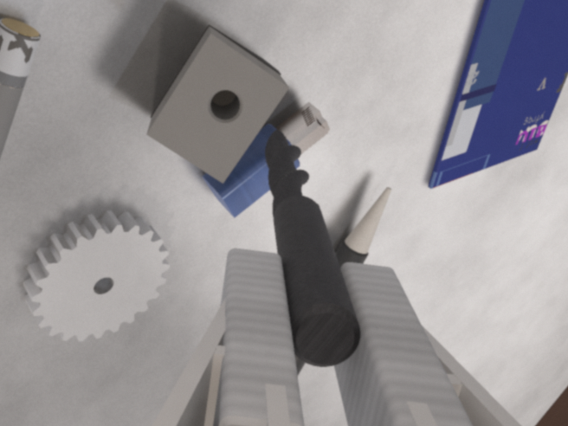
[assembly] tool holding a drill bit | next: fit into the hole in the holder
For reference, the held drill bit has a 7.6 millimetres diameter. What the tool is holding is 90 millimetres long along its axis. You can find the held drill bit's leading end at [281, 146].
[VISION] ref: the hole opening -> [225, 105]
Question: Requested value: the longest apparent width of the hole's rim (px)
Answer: 30 px
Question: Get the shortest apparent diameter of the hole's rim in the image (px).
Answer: 29 px
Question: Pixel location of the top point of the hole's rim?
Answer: [225, 90]
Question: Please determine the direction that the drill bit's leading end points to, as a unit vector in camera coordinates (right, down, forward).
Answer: [0.05, -0.37, 0.93]
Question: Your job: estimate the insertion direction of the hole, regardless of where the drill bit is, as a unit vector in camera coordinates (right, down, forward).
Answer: [0.00, -0.37, 0.93]
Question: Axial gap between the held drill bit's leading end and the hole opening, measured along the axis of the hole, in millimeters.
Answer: Unclear when looking along the axis: probably 28 to 49 mm. A look from the side would settle it.
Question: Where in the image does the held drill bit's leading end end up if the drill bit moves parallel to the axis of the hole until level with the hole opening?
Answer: [265, 110]
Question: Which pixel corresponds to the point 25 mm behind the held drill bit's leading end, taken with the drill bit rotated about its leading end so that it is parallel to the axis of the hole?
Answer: [295, 177]
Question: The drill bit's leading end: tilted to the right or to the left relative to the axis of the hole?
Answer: Right
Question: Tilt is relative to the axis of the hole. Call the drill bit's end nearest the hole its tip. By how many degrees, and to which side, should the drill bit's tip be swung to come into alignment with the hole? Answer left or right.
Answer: 3 degrees, left
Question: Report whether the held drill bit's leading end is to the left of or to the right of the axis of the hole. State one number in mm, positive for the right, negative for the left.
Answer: 10.9
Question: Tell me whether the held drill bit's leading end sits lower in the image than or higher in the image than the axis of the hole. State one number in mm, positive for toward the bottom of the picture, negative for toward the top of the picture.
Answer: 1.4
